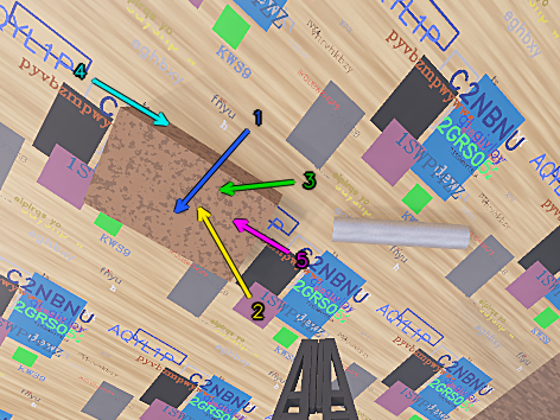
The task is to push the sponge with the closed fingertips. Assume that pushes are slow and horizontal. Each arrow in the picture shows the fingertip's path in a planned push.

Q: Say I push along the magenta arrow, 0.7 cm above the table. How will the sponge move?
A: It slides along with almost no turn.

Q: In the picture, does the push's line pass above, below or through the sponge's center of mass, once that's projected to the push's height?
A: Through it

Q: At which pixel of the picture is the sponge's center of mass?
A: (188, 198)

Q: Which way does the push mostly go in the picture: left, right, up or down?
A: left
